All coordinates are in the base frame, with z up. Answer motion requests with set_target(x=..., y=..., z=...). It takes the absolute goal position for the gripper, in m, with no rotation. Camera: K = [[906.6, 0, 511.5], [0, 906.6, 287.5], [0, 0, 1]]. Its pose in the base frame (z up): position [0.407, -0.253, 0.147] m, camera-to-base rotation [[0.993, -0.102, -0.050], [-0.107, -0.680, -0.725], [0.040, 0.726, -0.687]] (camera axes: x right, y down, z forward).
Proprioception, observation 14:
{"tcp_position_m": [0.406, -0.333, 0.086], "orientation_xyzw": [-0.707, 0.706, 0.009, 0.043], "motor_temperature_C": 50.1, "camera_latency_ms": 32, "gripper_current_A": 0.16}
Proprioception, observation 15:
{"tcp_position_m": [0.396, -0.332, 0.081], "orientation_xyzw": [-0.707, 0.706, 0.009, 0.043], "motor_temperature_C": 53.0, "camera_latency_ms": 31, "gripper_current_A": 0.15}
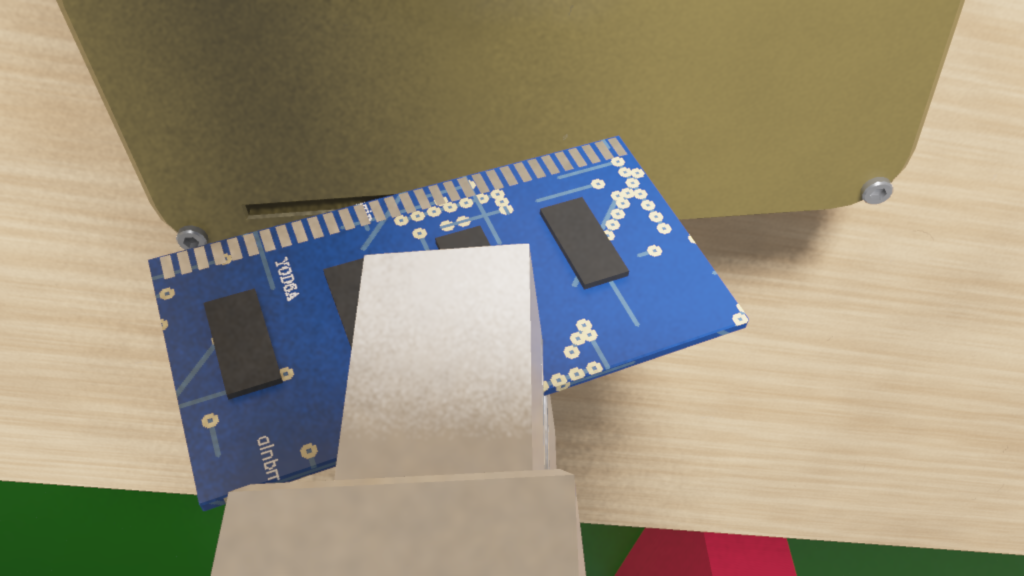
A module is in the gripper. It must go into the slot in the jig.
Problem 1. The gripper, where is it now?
[0.396, -0.332, 0.081]
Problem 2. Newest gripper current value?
0.15 A
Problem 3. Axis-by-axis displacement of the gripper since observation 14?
[-0.010, 0.001, -0.005]
